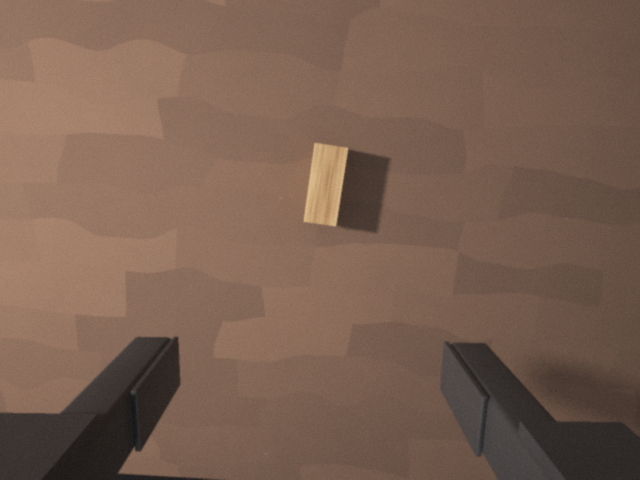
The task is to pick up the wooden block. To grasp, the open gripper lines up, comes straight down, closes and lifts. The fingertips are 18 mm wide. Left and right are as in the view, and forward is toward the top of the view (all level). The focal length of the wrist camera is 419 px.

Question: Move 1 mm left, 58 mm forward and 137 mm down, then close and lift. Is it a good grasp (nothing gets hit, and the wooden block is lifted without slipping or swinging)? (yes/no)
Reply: yes

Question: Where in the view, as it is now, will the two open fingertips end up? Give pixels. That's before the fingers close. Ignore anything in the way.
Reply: [240, 173] and [381, 177]
